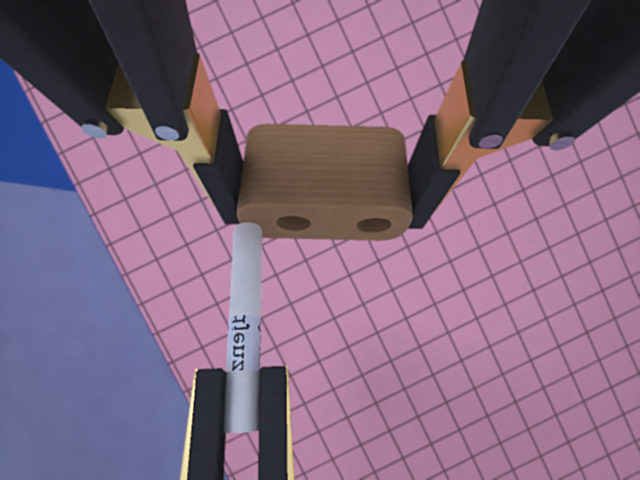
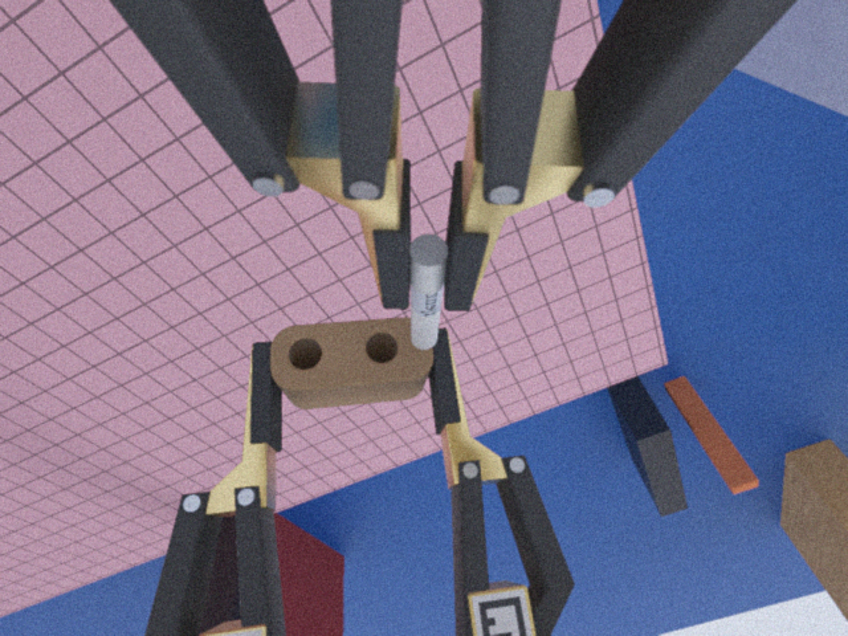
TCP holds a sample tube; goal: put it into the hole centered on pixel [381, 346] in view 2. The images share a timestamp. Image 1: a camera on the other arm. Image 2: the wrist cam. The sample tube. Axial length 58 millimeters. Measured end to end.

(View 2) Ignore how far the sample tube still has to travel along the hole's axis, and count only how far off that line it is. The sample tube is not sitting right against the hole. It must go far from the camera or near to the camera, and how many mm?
Near to the camera, by 4.9 mm.
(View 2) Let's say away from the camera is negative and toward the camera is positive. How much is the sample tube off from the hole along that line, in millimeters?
-4.9 mm
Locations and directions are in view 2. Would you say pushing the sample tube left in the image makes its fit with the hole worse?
No
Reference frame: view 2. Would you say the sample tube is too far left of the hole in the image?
No
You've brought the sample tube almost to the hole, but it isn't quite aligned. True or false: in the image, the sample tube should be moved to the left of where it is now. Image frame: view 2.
True
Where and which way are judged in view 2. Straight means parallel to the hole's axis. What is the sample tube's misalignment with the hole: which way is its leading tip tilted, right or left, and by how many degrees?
Right, 4 degrees
